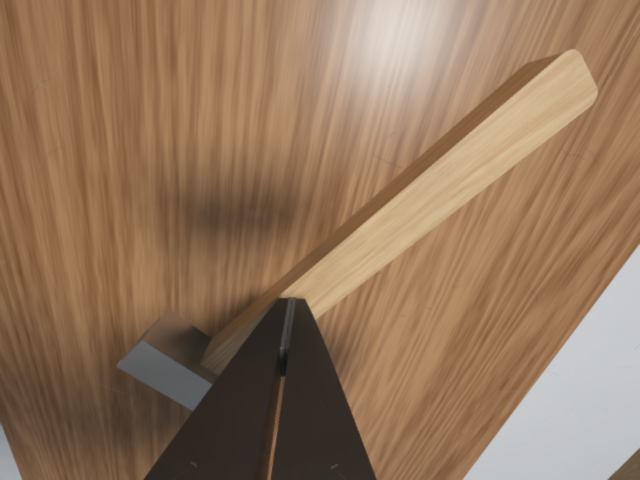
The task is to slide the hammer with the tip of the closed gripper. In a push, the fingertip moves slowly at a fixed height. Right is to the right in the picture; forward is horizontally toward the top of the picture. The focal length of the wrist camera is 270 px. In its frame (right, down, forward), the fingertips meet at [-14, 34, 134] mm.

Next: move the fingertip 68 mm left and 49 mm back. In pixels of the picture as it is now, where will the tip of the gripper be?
[175, 379]

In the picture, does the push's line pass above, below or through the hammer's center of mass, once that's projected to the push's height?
Above it

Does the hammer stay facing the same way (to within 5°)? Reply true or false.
false

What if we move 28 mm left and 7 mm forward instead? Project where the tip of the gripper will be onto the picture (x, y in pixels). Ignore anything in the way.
[233, 297]

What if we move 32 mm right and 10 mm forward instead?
[357, 292]

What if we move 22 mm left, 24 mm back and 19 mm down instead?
[260, 322]
